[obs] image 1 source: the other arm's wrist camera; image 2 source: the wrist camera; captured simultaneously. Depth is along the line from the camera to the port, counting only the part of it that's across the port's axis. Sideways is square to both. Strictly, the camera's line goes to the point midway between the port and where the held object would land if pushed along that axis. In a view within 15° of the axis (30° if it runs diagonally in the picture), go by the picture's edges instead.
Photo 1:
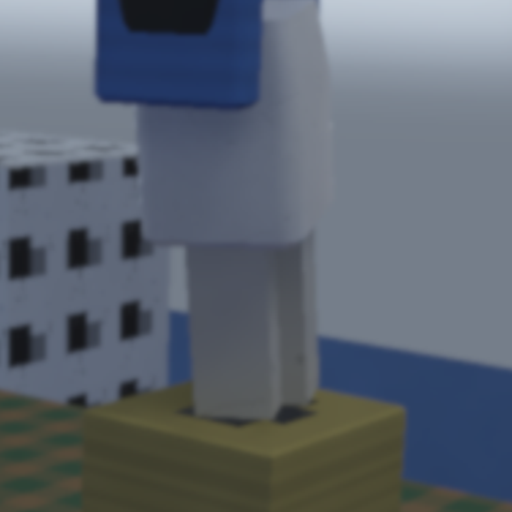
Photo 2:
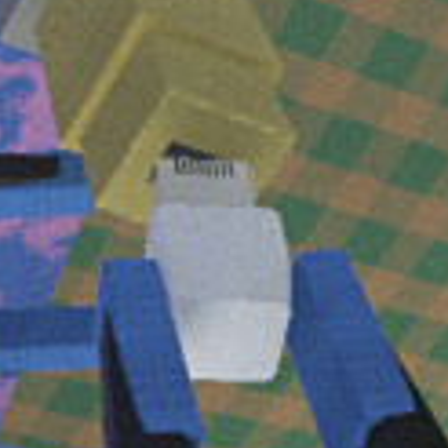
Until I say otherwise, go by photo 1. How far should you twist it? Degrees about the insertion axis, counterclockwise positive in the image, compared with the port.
-23
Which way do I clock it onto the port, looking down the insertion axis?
Clockwise
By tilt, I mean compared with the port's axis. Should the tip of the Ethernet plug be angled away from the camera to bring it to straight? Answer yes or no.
no
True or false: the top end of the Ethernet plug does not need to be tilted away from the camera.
False
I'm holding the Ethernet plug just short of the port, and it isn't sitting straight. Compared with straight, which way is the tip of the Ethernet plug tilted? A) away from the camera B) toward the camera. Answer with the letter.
A
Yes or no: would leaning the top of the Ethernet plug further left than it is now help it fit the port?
no
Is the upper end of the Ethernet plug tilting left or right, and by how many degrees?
Left, 5 degrees
